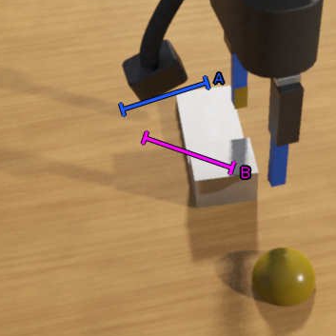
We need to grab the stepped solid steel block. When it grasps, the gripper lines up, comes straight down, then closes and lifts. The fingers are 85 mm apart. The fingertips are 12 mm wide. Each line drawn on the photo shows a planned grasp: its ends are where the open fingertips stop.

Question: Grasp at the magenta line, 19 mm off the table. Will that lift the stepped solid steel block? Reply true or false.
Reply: false
